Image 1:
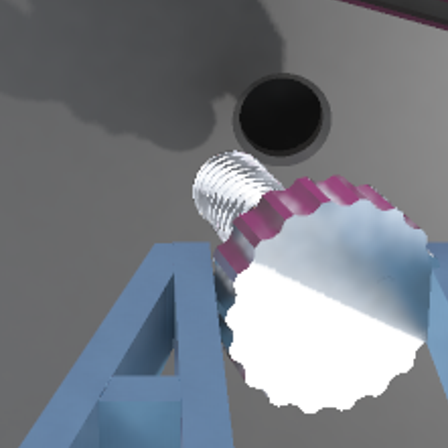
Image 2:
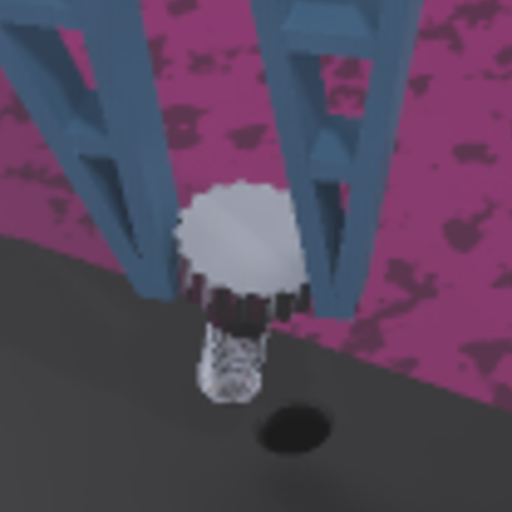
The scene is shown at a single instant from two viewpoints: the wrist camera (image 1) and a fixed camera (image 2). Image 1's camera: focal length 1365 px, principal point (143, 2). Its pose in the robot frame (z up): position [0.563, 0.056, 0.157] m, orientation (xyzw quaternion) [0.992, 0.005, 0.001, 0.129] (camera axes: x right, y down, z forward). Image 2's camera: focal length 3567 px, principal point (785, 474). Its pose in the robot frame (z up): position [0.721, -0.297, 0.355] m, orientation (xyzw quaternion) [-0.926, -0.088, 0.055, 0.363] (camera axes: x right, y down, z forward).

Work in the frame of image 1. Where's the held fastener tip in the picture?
(228, 185)
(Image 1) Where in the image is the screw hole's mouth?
(281, 120)
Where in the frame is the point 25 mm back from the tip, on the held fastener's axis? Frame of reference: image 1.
(325, 295)
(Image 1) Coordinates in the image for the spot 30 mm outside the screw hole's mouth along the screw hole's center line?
(315, 238)
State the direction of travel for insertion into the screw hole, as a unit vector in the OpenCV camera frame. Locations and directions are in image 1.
[0.00, -0.26, 0.97]
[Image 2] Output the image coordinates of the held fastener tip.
(228, 383)
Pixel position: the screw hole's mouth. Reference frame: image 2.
(294, 425)
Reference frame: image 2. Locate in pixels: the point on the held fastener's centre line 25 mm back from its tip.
(251, 251)
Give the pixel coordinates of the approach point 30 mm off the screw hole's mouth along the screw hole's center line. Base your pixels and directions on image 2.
(261, 259)
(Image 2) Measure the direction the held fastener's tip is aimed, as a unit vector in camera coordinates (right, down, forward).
[-0.23, 0.63, 0.74]
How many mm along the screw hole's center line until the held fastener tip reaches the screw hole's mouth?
10.3 mm
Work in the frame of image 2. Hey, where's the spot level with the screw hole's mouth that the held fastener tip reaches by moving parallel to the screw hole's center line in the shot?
(240, 438)
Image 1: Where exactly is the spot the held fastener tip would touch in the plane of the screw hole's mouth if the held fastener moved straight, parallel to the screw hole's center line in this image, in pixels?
(222, 149)
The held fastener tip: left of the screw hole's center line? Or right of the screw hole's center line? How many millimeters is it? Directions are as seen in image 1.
Left, 6.9 mm
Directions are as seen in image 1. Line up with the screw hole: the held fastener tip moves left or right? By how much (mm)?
Right, 6.9 mm
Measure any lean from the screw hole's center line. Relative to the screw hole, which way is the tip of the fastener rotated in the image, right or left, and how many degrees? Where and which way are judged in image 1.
Left, 15.3 degrees
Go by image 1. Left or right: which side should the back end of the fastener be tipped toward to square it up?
Left
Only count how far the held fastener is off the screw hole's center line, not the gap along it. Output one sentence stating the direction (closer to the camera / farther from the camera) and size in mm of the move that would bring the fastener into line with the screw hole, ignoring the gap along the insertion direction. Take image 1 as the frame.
Move it 1.8 mm closer to the camera.
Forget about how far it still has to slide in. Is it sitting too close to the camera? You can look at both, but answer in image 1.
No
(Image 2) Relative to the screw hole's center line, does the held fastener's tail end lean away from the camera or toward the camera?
Toward
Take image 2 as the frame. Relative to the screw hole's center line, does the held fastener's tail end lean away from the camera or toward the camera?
Toward
